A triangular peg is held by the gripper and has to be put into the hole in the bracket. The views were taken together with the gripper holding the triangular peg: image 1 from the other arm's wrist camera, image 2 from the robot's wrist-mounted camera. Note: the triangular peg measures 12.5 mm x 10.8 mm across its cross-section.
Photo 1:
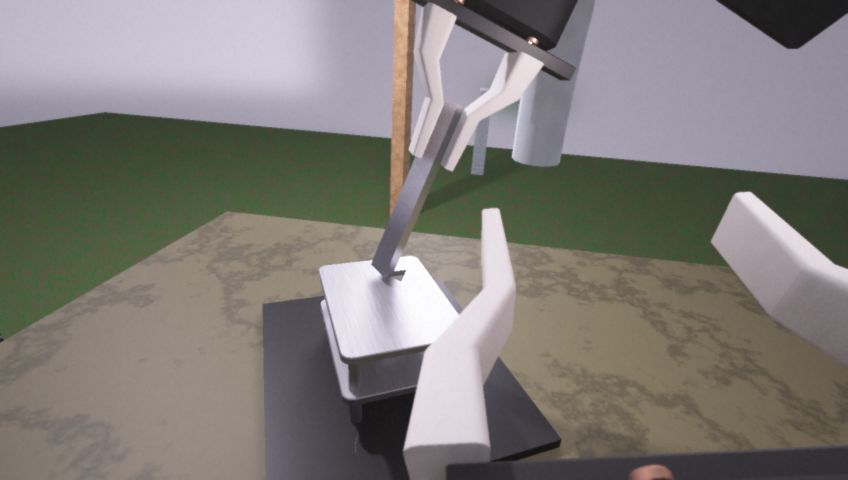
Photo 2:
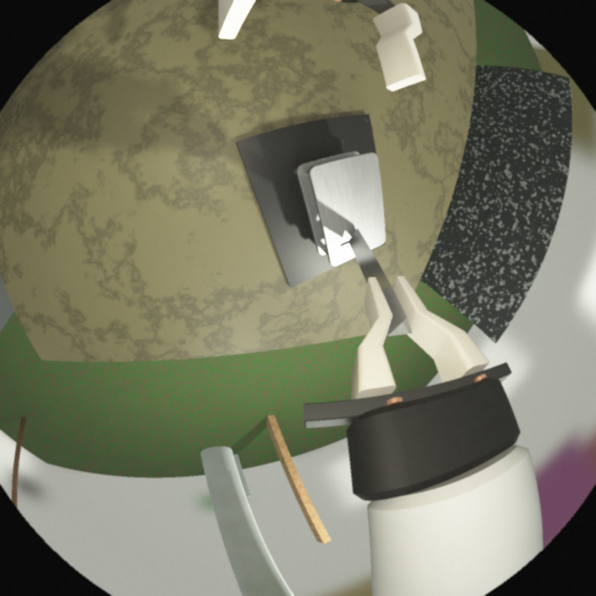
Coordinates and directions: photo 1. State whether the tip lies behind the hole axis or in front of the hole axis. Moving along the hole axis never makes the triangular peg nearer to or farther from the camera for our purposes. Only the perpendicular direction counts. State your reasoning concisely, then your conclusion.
Photo 1: tip at (382, 271), hole at (396, 274)
Photo 2: tip at (356, 236), hole at (347, 238)
Let g be the gap along the axis, d the offset away from photo 1's camera, and s the offset to the right in photo 1
s ≈ -6.8 mm
In photo 1 it looks 1.3 mm out along the axis: 0.88 g + 0.48 d + 0.01 s = 1.3
In photo 2 it looks -5.2 mm across the axis (down is positive): 0.84 d + 0.55 s = -5.2
Solving: g = 2.5 mm, d = -1.7 mm
Answer: In front
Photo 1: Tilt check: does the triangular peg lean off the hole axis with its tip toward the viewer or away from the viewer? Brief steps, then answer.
If it were straight, the triangular peg would be seen about 62° from end-on
It's seen about 68° from end-on
Its back end leans 68 - 62 = 6° away from the viewer, so its tip points toward the viewer
Answer: Toward
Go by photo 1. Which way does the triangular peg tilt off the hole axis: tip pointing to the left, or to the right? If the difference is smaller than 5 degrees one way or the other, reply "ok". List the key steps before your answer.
Tip at (382, 271)
50 mm back along its center line: (422, 178)
If it were straight, that would be at (384, 172)
The difference has a component of 38.5 px to the right
At about 2.22 px/mm, that's 38.5 / 2.22 = 17.3 mm
Its back end leans asin(17.3 / 50) = 20° that way, so its tip points to the left
Answer: Left
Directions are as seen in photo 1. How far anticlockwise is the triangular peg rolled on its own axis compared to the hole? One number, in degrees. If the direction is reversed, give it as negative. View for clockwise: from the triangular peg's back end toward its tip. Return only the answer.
-11
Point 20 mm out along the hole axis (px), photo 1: (397, 238)
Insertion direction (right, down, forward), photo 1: [-0.06, 0.91, 0.41]
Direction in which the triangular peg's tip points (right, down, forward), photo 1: [-0.40, 0.87, 0.28]
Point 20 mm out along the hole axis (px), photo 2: (363, 249)
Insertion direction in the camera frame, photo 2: [-0.37, -0.56, 0.74]
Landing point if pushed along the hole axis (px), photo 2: (354, 235)
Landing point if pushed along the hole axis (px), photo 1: (382, 275)
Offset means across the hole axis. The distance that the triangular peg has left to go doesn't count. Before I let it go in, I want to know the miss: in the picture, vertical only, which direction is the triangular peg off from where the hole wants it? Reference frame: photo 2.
Up
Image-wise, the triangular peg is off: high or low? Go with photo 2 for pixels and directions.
High
